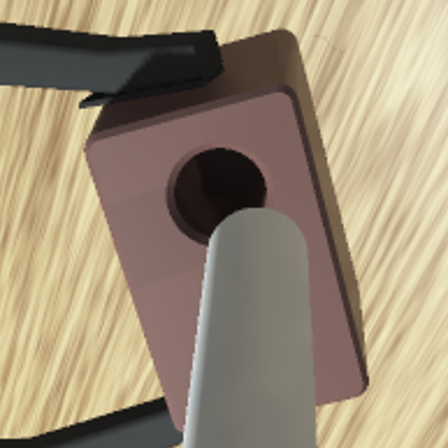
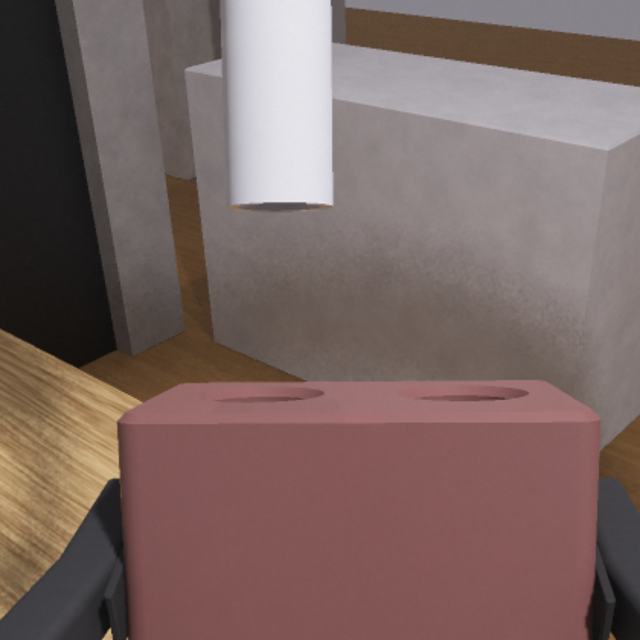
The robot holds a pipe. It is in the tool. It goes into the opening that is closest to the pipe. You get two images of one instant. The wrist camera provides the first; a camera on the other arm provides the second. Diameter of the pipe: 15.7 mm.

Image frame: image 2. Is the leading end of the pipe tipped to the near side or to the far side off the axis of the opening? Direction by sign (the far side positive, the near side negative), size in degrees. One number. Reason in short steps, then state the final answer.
If it were straight, the pipe would be seen about 95° from end-on
It's seen about 95° from end-on
Its rear end leans 95 - 95 = 0°
Answer: 0
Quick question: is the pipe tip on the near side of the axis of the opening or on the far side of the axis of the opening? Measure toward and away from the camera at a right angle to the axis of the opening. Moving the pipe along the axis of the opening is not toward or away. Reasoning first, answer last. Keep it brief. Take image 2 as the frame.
Image 2: leading end at x=279, y=207, opening at x=259, y=394
Image 1: leading end at x=257, y=255, opening at x=220, y=196
Let g be the gap along the axis, d the offset away from image 2's camera, and s the offset to the right in image 2
s ≈ 3.5 mm
In image 2 it looks 27.4 mm out along the axis: 0.99 g + 0.12 d = 27.4
In image 1 it looks 7.2 mm across the axis (right is positive): 0.86 d + 0.51 s = 7.2
Solving: g = 26.9 mm, d = 6.3 mm
Answer: far side
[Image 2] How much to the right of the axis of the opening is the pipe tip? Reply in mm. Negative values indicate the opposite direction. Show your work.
Leading end at x=279, y=207, opening at x=259, y=394
Gap along the axis ≈ 26.8 mm
Pushed straight in, it lands at x=283, y=388
Its miss has a component of 23.8 px right
Scale that way ≈ 6.75 px/mm
Offset = 23.8 / 6.75 = 3.5 mm
Answer: 3.5
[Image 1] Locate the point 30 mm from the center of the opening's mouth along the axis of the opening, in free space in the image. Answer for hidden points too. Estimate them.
x=211, y=256
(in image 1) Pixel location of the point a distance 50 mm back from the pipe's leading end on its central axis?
x=252, y=394
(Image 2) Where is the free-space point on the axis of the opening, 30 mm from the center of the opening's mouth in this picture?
x=254, y=180
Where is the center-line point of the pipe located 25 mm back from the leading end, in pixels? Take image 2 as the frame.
x=276, y=27
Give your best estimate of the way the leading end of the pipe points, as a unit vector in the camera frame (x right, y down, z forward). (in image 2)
[0.01, 0.99, 0.16]
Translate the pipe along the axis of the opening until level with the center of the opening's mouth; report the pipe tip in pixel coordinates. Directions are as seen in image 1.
x=261, y=201
